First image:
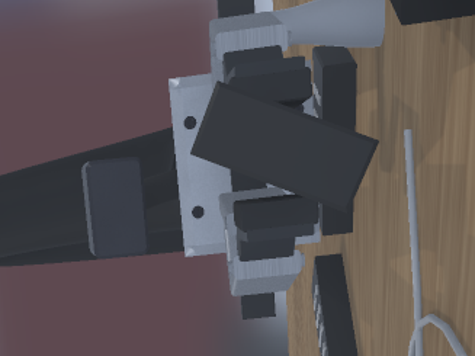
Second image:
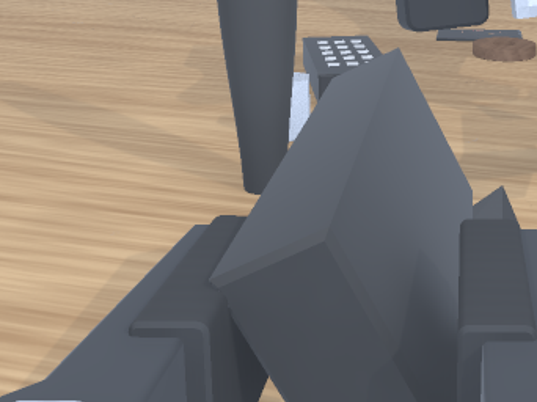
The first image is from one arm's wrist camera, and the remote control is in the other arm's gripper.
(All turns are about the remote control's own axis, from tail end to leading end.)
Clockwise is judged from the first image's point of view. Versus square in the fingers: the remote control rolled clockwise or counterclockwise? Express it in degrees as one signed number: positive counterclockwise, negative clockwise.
-27

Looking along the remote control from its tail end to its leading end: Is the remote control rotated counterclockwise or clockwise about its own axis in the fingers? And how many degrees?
counterclockwise, 27°
